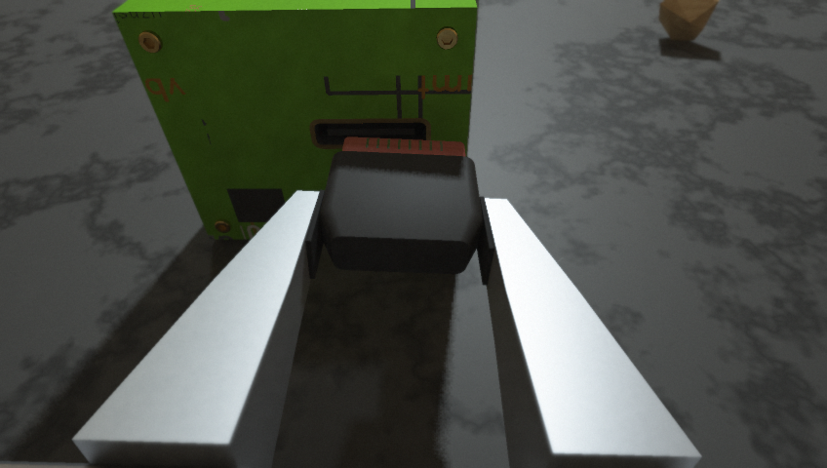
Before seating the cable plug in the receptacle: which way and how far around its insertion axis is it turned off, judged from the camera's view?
clockwise 3.6°
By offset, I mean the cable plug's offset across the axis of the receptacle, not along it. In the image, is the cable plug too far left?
No
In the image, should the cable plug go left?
Yes
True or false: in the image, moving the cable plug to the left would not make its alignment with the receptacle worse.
True
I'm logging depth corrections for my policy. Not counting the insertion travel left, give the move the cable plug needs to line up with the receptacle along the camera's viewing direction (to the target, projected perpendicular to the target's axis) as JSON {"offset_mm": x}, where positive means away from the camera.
{"offset_mm": 3}
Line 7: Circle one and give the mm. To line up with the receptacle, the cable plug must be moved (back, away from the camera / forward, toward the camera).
Back, away from the camera, 3 mm
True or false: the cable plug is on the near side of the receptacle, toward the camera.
True
